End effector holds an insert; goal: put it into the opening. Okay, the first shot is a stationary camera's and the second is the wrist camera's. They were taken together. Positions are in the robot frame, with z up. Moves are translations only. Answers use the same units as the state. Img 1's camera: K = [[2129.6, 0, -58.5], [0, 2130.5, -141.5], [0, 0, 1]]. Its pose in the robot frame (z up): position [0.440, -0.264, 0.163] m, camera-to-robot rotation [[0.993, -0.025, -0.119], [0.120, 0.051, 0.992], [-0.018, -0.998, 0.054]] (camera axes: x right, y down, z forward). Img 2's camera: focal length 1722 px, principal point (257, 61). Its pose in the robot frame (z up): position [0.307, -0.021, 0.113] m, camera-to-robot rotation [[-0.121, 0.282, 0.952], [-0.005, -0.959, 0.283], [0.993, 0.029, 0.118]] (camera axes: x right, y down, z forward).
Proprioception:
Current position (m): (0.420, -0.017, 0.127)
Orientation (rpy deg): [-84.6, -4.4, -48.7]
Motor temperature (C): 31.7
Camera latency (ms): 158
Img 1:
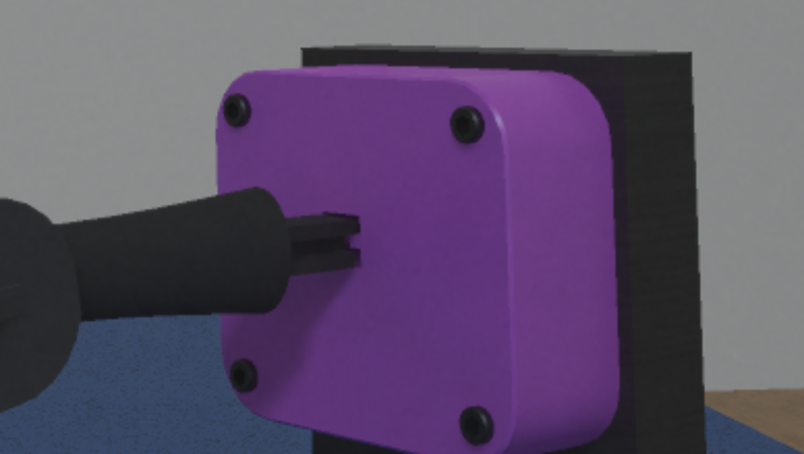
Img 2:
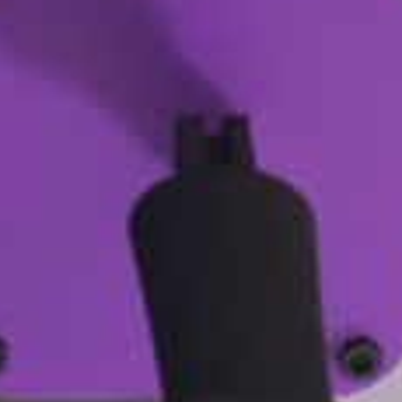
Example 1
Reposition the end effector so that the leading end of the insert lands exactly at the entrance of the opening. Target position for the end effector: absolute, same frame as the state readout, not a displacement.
(0.420, -0.017, 0.127)

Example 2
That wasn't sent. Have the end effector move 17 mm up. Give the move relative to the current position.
(0.000, 0.000, 0.017)

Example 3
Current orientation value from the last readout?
[-84.6, -4.4, -48.7]
